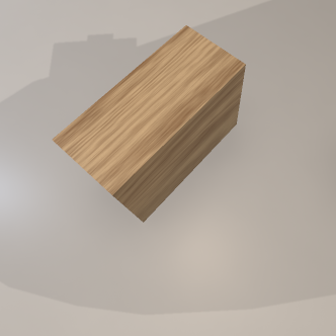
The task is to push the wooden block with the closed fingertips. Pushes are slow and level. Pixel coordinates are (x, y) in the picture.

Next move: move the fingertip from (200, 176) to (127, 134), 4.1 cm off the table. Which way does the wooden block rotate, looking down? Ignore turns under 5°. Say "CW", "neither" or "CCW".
CW
